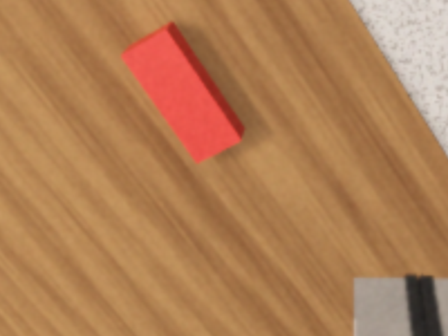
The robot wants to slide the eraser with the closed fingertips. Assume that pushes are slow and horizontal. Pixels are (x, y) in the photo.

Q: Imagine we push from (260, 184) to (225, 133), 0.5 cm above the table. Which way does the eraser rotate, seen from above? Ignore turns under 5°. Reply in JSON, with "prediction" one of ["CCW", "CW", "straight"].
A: {"prediction": "straight"}
